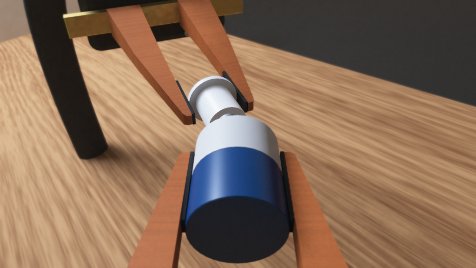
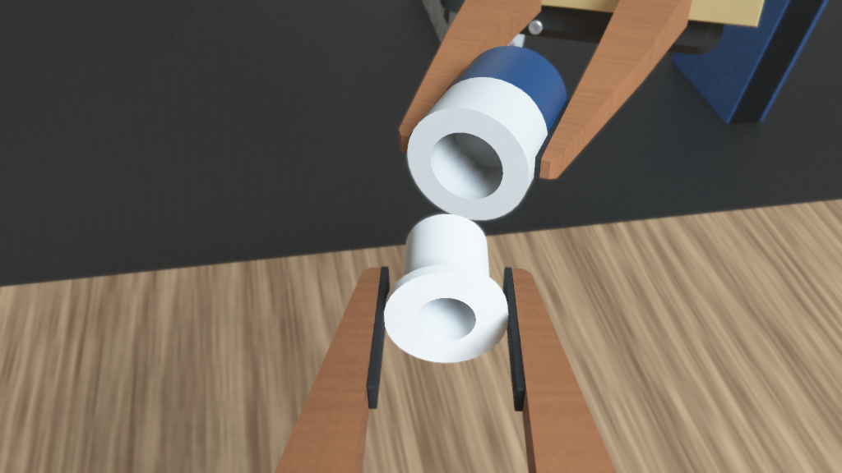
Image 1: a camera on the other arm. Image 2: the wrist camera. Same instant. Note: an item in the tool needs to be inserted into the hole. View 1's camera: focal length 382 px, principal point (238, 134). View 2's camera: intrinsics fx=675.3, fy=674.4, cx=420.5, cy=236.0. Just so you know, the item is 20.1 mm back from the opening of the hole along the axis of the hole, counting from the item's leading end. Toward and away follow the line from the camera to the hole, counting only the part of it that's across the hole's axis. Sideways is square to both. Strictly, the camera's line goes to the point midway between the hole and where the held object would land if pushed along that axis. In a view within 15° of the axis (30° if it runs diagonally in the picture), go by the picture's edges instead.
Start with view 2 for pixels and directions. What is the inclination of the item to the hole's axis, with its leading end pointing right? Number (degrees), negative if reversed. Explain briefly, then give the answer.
Leading end at (446, 247)
10 mm back along its center line: (446, 283)
If it were straight, that would be at (425, 281)
The difference has a component of 18.3 px right
At about 5.82 px/mm, that's 18.3 / 5.82 = 3.1 mm
Its tail end leans asin(3.1 / 10) = 18° that way, so its leading end points left
So: -18
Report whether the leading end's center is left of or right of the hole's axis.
right
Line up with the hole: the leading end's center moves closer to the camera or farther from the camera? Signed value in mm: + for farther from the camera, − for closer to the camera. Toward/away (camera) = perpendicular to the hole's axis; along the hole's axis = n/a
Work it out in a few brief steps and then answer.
View 2: leading end at (446, 247), hole at (466, 166)
View 1: leading end at (227, 124), hole at (237, 149)
Let g be the gap along the axis, d the offset away from view 2's camera, and s the offset to the right in view 2
s ≈ 5.2 mm
In view 2 it looks 14.1 mm out along the axis: 0.6 g + 0.8 d - 0.03 s = 14.1
In view 1 it looks 9.0 mm out along the axis: 0.63 g - 0.69 d - 0.35 s = 9.0
Solving: g = 20.1 mm, d = 2.7 mm
So: -2.7
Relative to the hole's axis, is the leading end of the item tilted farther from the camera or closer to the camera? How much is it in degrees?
farther, 10°
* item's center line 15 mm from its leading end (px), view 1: (215, 103)
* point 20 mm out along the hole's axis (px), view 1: (237, 113)
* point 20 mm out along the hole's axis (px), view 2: (428, 221)
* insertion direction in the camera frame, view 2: [0.39, -0.57, 0.72]
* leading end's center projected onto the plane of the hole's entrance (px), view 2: (481, 190)
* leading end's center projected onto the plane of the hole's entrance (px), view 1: (226, 160)
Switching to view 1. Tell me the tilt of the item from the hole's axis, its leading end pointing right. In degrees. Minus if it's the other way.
+21
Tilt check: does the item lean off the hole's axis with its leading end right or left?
right
